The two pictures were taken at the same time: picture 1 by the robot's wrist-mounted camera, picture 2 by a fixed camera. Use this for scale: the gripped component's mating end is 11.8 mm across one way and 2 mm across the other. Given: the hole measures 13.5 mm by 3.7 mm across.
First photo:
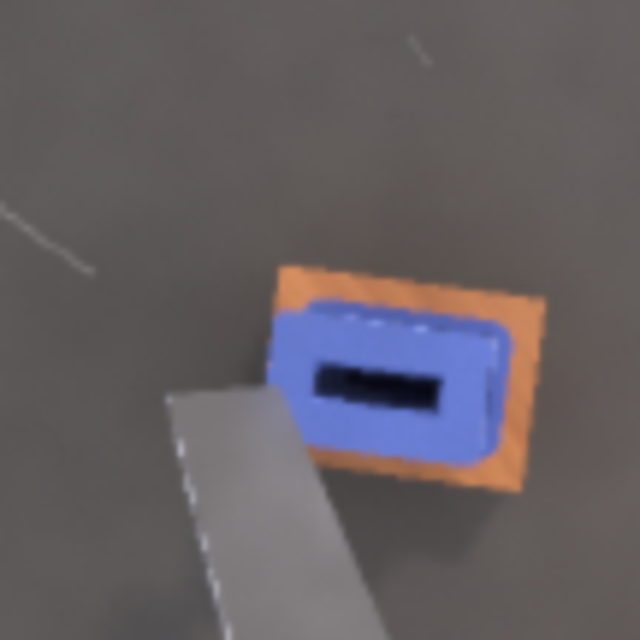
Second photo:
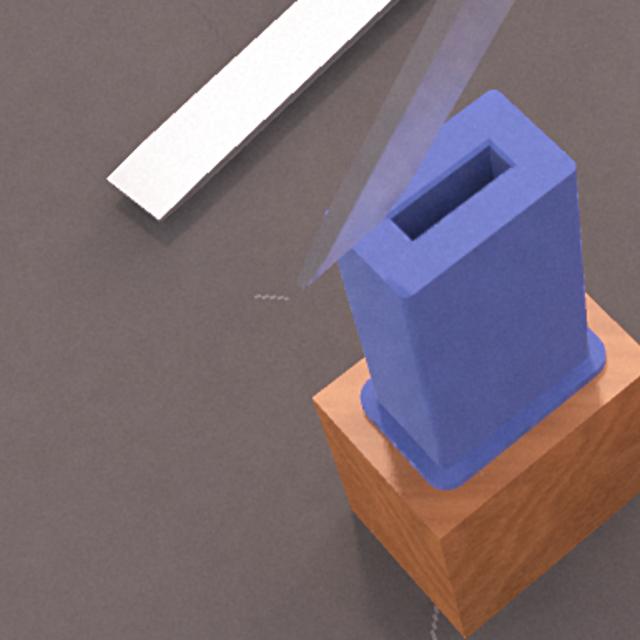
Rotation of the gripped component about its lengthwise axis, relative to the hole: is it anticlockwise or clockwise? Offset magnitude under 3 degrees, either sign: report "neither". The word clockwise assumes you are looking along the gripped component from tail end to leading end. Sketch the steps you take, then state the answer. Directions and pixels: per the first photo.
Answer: Across its leading end, its midline runs from x=167, y=399 to x=278, y=389
Matched to the hole, that would run from x=167, y=389 to x=277, y=399
So it's rolled about 10° anticlockwise
So: anticlockwise
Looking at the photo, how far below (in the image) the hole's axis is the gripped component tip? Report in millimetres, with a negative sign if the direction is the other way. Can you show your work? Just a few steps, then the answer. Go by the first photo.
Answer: Leading end at x=222, y=394, hole at x=376, y=388
Gap along the axis ≈ 8.2 mm
Pushed straight in, it lands at x=234, y=392
Its miss has a component of 4.5 px toward the bottom of the picture
Scale that way ≈ 9.3 px/mm
Offset = 4.5 / 9.3 = 0.5 mm
So: 0.5
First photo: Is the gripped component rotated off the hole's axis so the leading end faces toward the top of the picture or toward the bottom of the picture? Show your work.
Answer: Leading end at x=222, y=394
50 mm back along its center line: x=291, y=598
If it were straight, that would be at x=130, y=414
The difference has a component of 186.3 px toward the bottom of the picture
At about 12.54 px/mm, that's 186.3 / 12.54 = 14.9 mm
Its tail end leans asin(14.9 / 50) = 17° that way, so its leading end points toward the top of the picture
So: up
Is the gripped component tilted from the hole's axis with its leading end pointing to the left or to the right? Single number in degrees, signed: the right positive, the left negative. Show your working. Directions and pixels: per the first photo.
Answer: Leading end at x=222, y=394
50 mm back along its center line: x=291, y=598
If it were straight, that would be at x=130, y=414
The difference has a component of 151.9 px to the right
At about 12.33 px/mm, that's 151.9 / 12.33 = 12.3 mm
Its tail end leans asin(12.3 / 50) = 14° that way, so its leading end points to the left
So: -14
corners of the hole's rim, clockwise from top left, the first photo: x=316, y=362, x=440, y=379, x=436, y=413, x=311, y=397
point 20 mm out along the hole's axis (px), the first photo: x=361, y=394
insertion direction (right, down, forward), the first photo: [-0.10, 0.03, 0.99]
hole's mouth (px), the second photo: x=450, y=190
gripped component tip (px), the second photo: x=339, y=251
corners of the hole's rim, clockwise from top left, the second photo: x=389, y=216, x=488, y=143, x=511, y=164, x=411, y=239
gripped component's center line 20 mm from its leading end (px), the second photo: x=395, y=150
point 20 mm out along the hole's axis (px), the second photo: x=431, y=81
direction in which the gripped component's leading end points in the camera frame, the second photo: [-0.33, 0.48, 0.81]
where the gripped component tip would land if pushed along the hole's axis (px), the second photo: x=350, y=292
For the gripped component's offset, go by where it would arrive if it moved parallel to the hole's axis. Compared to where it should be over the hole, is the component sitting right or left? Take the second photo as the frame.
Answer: left
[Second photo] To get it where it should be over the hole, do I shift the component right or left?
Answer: right
